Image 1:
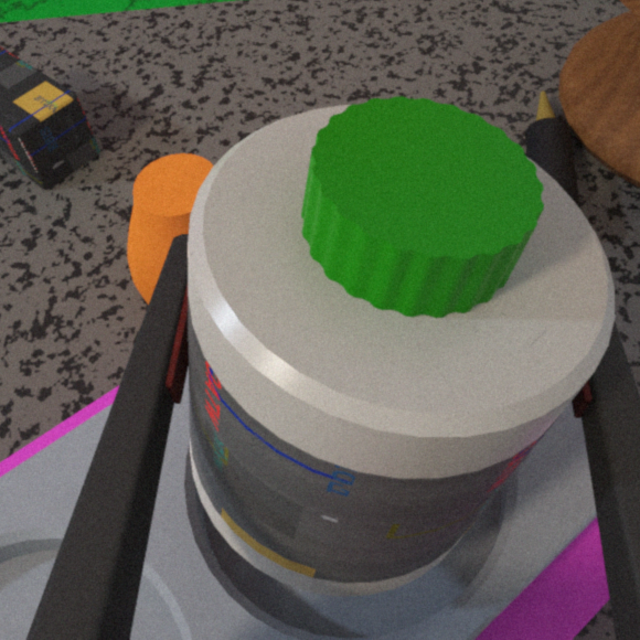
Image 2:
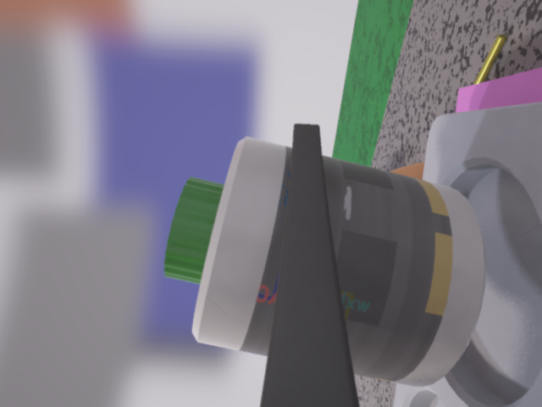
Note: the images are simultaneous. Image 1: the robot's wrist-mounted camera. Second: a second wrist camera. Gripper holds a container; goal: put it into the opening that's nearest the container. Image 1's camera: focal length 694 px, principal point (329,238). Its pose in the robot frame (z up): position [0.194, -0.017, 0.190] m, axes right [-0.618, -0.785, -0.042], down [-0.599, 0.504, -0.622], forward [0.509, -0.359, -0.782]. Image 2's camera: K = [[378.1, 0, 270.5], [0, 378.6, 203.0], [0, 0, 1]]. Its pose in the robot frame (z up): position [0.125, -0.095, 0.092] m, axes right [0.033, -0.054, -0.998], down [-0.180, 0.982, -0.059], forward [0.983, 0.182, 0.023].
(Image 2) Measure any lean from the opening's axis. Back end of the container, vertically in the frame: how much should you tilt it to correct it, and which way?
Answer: 9°, down
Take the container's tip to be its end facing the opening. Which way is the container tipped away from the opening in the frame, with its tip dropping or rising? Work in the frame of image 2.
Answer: dropping
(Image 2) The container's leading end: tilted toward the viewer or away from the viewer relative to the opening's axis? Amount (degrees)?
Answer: away, 7 degrees
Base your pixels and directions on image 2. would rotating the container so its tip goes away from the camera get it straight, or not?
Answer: no
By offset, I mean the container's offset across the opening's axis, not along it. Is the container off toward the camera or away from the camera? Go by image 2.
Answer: away from the camera
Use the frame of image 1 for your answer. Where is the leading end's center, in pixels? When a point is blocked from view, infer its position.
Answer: (337,442)
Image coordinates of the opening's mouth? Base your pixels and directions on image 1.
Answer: (349,458)
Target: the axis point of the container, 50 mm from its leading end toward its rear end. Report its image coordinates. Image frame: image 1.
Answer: (382,305)
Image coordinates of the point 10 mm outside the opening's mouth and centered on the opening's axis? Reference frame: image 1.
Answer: (348,441)
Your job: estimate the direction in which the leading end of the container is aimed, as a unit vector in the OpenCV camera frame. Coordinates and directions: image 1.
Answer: [-0.14, 0.67, 0.73]
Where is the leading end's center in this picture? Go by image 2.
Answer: (424,282)
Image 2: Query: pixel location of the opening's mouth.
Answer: (466,277)
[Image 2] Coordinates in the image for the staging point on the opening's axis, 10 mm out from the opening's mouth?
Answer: (434,275)
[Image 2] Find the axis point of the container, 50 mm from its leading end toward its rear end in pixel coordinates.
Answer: (275,248)
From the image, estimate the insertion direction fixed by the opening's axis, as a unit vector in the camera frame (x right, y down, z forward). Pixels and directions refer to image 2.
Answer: [1.00, 0.06, -0.02]
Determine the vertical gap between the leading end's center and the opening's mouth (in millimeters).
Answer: 12.7 mm
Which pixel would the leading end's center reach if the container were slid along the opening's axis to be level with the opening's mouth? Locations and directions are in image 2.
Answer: (464,284)
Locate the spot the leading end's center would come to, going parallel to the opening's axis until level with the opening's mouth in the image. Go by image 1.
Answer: (339,463)
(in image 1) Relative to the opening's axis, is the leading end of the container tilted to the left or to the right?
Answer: left
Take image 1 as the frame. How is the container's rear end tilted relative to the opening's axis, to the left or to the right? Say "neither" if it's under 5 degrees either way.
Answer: right
